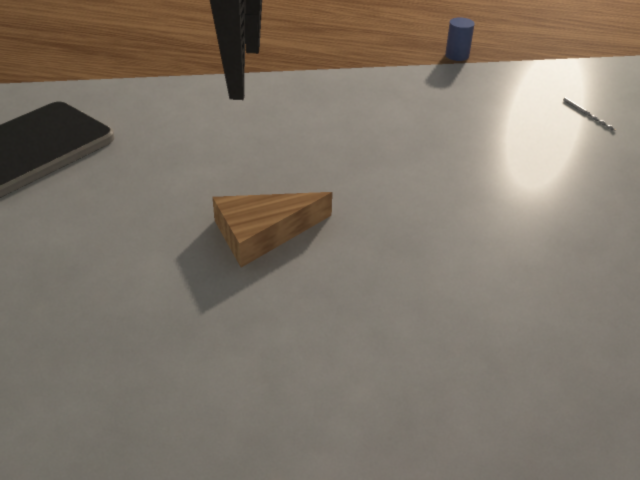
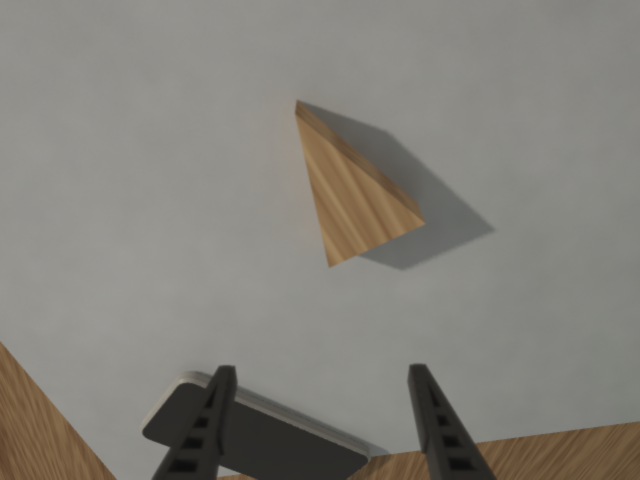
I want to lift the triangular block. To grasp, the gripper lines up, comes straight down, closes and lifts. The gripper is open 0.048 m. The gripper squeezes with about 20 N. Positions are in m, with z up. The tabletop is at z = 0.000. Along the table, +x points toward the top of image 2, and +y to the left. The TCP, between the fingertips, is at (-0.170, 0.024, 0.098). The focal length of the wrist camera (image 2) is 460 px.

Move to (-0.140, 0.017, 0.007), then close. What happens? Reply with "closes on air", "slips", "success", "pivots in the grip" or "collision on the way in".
success

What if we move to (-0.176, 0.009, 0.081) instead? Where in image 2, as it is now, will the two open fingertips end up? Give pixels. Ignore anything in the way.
(293, 341) and (444, 340)

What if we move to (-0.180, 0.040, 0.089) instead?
(191, 370) and (347, 369)

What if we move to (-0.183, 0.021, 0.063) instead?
(264, 320) and (398, 319)

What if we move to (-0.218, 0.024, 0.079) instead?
(257, 421) and (386, 420)

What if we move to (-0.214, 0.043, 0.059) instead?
(213, 370) and (333, 370)

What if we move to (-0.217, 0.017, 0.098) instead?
(273, 468) and (416, 467)

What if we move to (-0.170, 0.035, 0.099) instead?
(196, 375) and (368, 373)

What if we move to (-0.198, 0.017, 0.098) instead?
(266, 433) and (420, 432)
